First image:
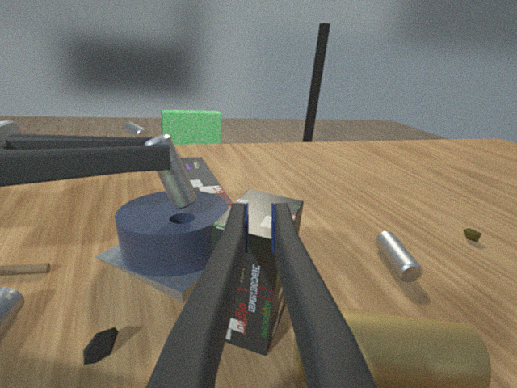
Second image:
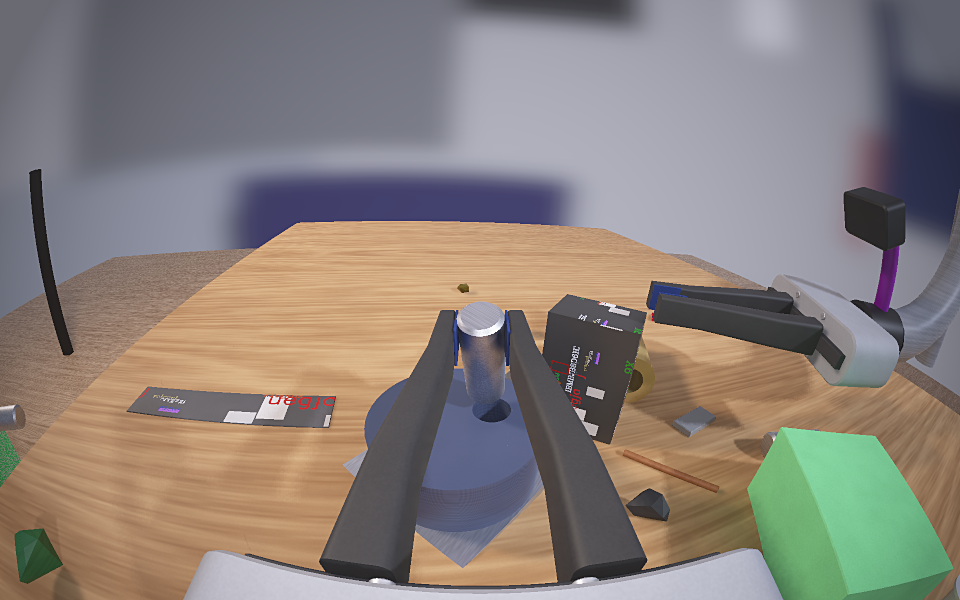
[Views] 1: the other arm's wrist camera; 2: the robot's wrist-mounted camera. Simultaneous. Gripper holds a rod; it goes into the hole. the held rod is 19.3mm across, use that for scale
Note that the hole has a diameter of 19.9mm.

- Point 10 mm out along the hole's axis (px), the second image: [491, 394]
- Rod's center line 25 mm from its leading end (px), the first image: [172, 174]
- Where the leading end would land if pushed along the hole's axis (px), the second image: [485, 405]
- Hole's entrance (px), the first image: [182, 218]
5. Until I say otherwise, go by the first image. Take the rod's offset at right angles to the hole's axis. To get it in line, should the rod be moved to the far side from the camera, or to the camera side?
To the camera side, 2.8 mm.
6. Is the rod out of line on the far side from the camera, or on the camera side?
On the far side from the camera, 2.8 mm.
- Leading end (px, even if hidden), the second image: [485, 389]
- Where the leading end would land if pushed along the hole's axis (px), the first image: [187, 216]
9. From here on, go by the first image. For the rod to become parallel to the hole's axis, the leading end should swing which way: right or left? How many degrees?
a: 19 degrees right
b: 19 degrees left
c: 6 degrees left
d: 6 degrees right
b
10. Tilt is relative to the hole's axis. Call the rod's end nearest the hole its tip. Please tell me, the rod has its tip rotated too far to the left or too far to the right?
Too far to the right.
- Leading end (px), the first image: [186, 203]
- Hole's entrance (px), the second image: [491, 409]
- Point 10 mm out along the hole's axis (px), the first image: [181, 206]
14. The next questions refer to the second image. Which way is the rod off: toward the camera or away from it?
Away from the camera, 3.3 mm.
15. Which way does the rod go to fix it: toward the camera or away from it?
Toward the camera, 3.3 mm.
